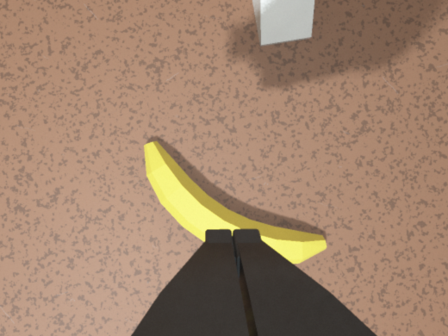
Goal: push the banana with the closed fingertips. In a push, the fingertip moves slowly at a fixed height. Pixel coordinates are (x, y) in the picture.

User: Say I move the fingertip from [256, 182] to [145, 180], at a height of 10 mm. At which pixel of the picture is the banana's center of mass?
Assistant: [222, 218]

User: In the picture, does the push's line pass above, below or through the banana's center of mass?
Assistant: Above it

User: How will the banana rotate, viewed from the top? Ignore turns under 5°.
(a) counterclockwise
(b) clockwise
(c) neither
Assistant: a
